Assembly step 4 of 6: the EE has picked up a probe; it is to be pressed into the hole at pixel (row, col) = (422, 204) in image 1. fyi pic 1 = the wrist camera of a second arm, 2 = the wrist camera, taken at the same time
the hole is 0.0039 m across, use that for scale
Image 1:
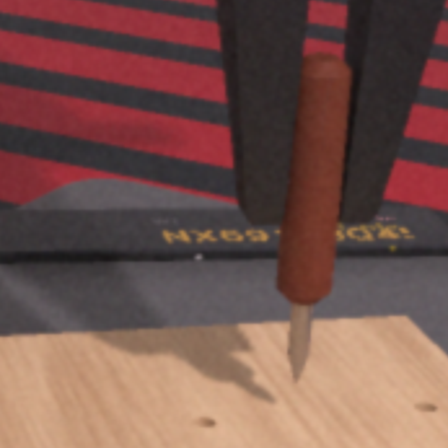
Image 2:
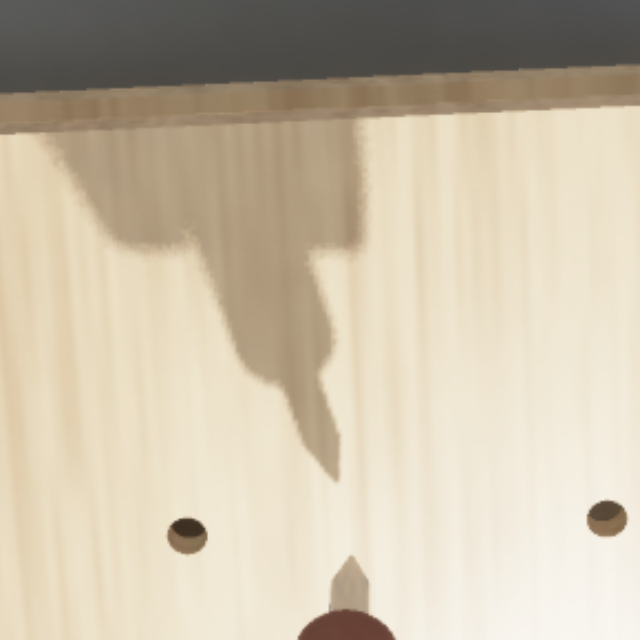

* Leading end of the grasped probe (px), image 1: (296,383)
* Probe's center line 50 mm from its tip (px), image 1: (319,93)
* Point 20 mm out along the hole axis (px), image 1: (212,311)
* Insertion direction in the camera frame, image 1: [-0.06, 0.88, 0.46]
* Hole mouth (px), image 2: (187,536)
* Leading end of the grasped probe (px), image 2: (351,557)
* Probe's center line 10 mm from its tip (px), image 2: (348,613)
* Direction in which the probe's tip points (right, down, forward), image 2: [0.04, -0.26, 0.97]
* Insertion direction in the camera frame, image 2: [0.01, -0.23, 0.97]
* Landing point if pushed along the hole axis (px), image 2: (351,527)
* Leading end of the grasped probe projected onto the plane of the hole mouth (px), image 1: (292,415)
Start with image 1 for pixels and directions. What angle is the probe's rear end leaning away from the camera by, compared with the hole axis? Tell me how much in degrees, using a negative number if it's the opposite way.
-1.7
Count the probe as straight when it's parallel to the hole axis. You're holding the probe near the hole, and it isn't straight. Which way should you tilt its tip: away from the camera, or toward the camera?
toward
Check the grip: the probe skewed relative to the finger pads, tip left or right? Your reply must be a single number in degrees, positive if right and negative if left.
1.5
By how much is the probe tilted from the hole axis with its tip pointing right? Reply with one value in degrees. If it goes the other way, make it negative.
1.0
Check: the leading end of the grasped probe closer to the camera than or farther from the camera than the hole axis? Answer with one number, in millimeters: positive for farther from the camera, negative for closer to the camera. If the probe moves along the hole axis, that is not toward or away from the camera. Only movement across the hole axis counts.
5.7
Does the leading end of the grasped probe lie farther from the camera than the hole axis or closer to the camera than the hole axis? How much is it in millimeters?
Farther, 5.7 mm
